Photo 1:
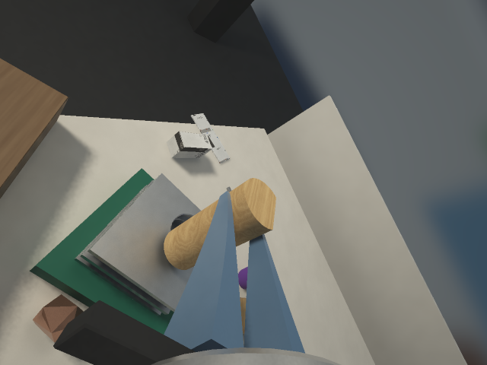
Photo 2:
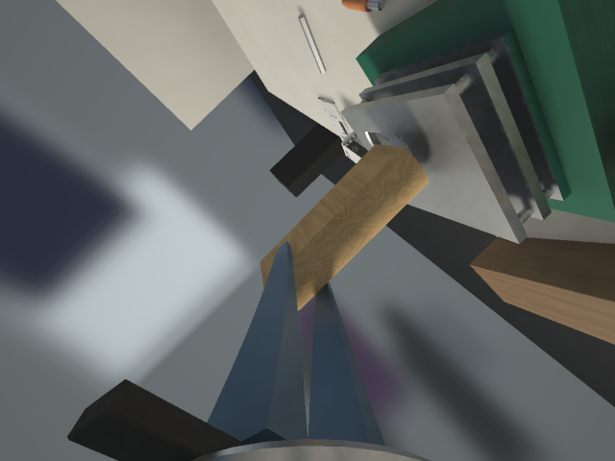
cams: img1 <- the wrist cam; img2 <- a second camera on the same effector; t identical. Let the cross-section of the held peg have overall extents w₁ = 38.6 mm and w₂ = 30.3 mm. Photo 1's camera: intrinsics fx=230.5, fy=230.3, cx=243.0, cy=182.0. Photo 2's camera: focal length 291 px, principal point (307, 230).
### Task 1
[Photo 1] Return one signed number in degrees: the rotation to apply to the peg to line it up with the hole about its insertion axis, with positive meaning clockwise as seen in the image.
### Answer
3

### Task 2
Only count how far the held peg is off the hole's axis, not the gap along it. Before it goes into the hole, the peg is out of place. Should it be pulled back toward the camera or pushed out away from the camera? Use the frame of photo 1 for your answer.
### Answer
Pushed out

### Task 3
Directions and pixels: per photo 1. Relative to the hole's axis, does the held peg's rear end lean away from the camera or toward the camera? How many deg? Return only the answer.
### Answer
Away, 2 deg

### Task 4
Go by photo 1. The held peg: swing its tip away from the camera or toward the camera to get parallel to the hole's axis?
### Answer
Away

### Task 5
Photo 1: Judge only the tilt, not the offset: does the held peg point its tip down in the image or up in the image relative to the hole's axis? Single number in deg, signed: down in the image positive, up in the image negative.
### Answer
+5

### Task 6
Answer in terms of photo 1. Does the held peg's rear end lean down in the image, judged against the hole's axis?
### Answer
No
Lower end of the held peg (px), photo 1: (183, 248)
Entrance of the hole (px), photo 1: (188, 233)
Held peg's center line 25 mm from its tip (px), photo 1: (200, 238)
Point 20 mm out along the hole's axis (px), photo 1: (201, 227)
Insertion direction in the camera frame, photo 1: [-0.73, 0.39, 0.57]
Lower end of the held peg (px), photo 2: (399, 160)
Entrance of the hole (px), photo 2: (389, 147)
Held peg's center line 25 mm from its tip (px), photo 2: (366, 193)
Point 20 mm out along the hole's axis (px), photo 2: (365, 170)
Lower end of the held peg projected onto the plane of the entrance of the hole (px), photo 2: (410, 149)
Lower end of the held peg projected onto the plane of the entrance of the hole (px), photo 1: (178, 250)
